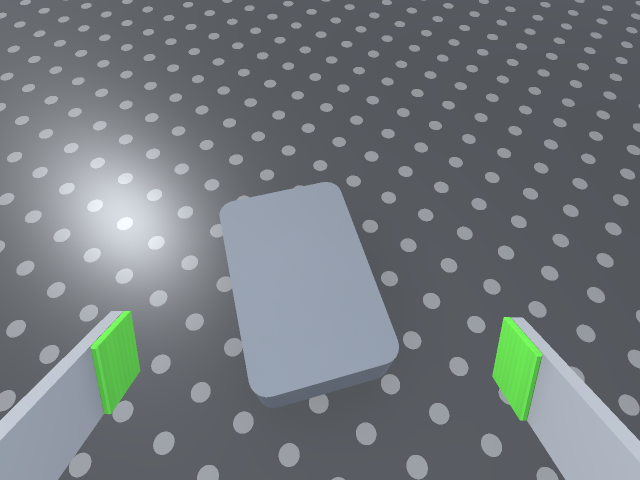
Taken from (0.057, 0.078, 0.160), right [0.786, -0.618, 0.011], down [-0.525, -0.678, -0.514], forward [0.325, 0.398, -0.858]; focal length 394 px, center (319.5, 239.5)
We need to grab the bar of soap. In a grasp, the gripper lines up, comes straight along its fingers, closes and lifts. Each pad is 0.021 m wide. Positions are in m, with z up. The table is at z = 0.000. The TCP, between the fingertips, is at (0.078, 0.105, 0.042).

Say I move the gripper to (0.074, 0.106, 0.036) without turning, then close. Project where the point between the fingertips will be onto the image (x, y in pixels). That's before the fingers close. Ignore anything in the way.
(303, 353)

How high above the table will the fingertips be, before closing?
0.036 m

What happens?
The fingers miss it, and close on air.
